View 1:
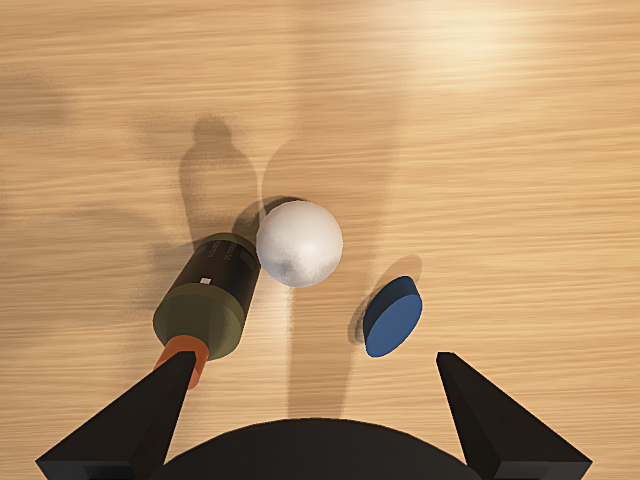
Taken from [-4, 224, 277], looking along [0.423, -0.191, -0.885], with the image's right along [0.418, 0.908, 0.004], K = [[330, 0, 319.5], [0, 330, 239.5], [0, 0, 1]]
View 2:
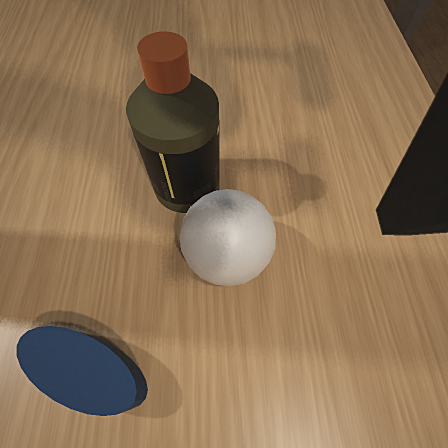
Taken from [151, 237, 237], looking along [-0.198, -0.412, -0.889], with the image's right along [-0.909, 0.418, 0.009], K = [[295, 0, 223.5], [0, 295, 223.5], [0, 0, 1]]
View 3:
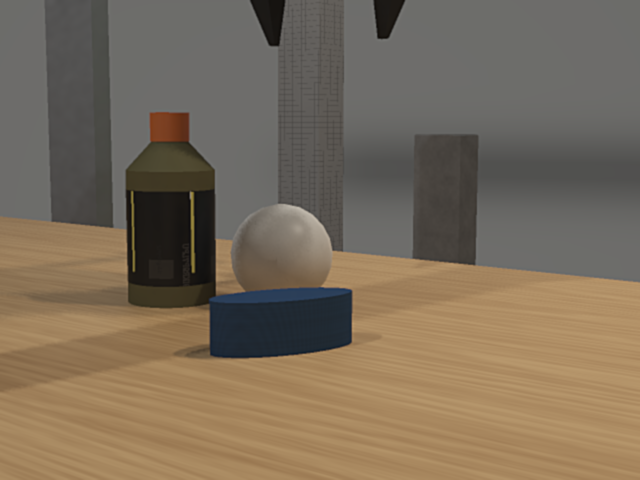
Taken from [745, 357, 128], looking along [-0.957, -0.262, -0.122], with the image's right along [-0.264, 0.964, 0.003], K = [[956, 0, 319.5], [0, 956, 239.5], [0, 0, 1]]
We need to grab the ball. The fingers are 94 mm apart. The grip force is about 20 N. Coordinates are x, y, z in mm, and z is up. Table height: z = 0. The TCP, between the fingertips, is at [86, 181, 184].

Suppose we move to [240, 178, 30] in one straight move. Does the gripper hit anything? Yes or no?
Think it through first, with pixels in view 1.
Path of the gripper's tip: [316, 355] to [379, 338]
Height above the table: 184 mm to 30 mm
Nothing is in the way.
Answer: No

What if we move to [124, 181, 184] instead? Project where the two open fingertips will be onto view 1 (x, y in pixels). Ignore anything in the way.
[245, 412] and [460, 412]

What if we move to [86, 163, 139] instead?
[194, 299] and [375, 300]
